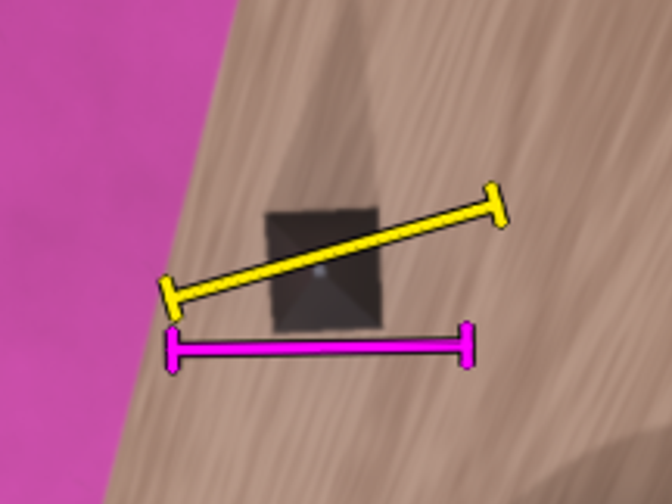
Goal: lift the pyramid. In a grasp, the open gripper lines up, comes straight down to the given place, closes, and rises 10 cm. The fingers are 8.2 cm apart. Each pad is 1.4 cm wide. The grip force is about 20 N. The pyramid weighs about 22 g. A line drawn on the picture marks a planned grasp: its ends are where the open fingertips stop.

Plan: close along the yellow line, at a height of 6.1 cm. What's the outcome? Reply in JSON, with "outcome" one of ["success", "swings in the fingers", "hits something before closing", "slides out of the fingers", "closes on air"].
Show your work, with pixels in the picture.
Open fingertips: (170, 298) and (496, 204)
Way in: clear.
Between the pads: nothing. They close 0.6 cm short of it.
Answer: {"outcome": "closes on air"}
